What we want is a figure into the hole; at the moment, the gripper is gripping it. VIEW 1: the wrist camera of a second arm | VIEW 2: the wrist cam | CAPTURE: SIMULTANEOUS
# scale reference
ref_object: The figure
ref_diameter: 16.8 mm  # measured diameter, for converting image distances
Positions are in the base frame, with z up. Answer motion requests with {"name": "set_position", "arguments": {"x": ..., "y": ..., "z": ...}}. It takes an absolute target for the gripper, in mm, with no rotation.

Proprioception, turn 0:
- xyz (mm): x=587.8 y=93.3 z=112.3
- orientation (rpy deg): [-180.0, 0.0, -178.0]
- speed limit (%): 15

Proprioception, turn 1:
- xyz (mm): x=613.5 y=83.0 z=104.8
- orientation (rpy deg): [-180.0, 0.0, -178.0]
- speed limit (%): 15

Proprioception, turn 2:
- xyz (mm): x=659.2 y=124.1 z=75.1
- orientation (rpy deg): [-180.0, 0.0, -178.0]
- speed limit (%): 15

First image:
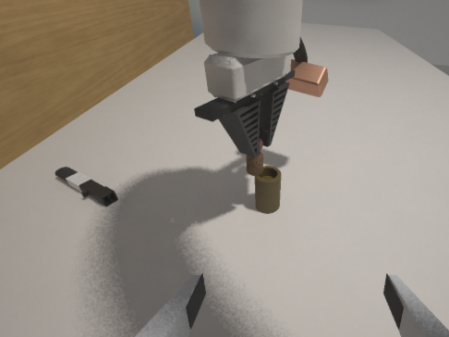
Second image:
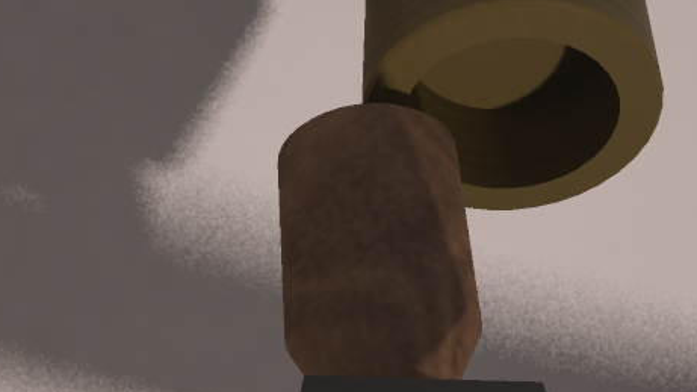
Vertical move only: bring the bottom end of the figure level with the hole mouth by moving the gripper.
{"name": "set_position", "arguments": {"x": 659.2, "y": 124.1, "z": 73.8}}
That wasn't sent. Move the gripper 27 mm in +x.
{"name": "set_position", "arguments": {"x": 686.2, "y": 124.1, "z": 75.1}}
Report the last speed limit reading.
15%
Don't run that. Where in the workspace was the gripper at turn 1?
x=613.5 y=83.0 z=104.8
